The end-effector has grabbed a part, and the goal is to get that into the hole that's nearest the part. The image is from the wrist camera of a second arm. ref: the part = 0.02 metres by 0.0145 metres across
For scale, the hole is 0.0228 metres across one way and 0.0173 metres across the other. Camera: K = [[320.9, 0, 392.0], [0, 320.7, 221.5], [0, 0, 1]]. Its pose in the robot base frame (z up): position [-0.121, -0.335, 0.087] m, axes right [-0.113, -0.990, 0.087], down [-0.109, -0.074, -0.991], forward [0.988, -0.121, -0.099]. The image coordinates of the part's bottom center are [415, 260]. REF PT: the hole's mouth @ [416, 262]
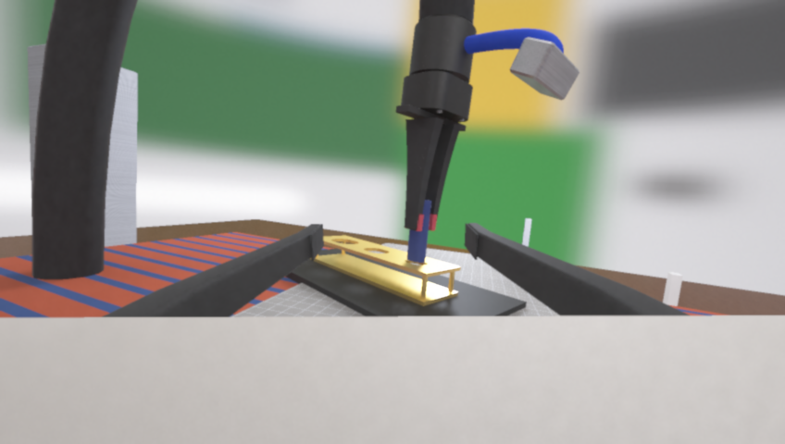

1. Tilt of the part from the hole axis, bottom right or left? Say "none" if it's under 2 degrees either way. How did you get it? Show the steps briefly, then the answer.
Bottom at [415, 260]
20 mm back along its center line: [417, 240]
If it were straight, that would be at [417, 240]
The difference has a component of 0.0 px right
At about 1.01 px/mm, that's 0.0 / 1.01 = 0.0 mm
Its back end leans asin(0.0 / 20) = 0° that way
Answer: none
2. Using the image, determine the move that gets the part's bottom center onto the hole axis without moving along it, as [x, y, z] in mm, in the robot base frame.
[-0.6, -0.5, 0.0]
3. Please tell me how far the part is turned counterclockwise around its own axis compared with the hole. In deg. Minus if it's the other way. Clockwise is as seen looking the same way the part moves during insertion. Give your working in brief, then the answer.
Across its bottom, its midline runs from [408, 258] to [423, 262]
Matched to the hole, that would run from [408, 258] to [423, 262]
So it's rolled about 0°
Answer: 0
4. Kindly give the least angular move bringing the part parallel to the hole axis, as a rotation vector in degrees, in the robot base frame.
[0, 0, 0]
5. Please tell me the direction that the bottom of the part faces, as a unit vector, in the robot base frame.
[0.00, 0.00, -1.00]
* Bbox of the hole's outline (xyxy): [405, 259, 426, 264]
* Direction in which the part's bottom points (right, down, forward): [-0.09, 0.99, 0.10]
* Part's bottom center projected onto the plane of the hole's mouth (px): [415, 262]
